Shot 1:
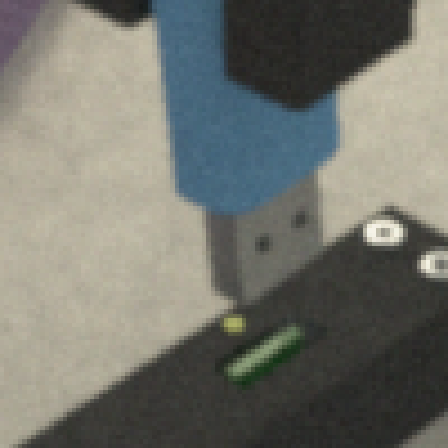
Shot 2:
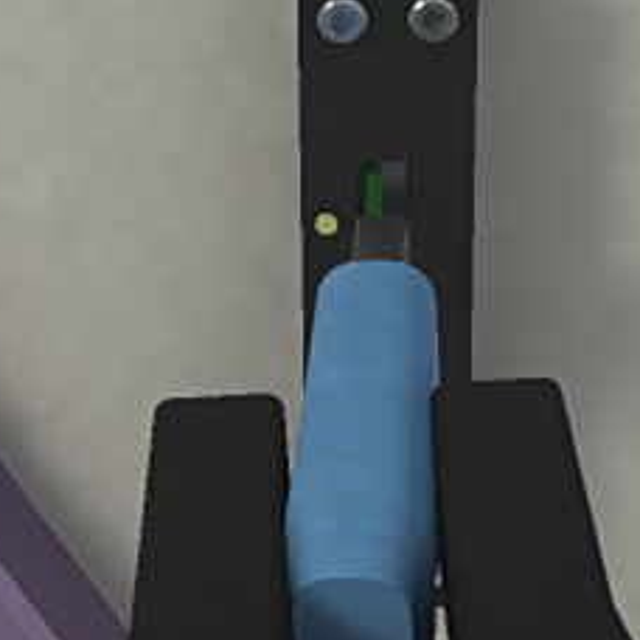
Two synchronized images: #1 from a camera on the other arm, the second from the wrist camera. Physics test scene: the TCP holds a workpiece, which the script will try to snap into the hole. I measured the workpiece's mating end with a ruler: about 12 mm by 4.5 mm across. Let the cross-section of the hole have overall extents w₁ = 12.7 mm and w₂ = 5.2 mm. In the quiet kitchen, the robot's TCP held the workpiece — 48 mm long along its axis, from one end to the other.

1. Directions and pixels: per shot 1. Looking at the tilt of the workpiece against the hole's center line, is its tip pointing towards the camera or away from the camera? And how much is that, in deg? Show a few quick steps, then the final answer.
If it were straight, the workpiece would be seen about 52° from end-on
It's seen about 55° from end-on
Its rear end leans 55 - 52 = 3° away from the camera, so its tip points towards the camera
=> Towards, 3°
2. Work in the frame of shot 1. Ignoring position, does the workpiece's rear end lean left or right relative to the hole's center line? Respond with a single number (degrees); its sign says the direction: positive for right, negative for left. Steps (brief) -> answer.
Tip at x=268, y=272
20 mm back along its center line: x=252, y=97
If it were straight, that would be at x=263, y=103
The difference has a component of 11.0 px left
At about 10.72 px/mm, that's 11.0 / 10.72 = 1.0 mm
Its rear end leans asin(1.0 / 20) = 3° that way, so its tip points right
=> -3
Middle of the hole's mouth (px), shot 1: x=270, y=349
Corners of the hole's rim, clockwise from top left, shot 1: x=208, y=367, x=296, y=309, x=332, y=331, x=244, y=390
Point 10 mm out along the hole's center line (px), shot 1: x=268, y=271
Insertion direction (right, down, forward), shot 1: [0.02, 0.74, 0.67]
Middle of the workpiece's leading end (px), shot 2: x=385, y=274
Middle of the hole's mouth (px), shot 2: x=383, y=222
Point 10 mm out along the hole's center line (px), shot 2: x=388, y=278
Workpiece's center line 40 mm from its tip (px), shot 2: x=361, y=579
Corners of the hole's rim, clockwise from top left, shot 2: x=355, y=162, x=411, y=161, x=411, y=281, x=356, y=281
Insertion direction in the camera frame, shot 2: [0.02, -0.34, 0.94]
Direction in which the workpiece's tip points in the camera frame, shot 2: [0.10, -0.33, 0.94]
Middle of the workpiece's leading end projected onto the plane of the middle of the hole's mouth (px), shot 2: x=381, y=220
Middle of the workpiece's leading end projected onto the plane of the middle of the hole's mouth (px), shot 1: x=271, y=347
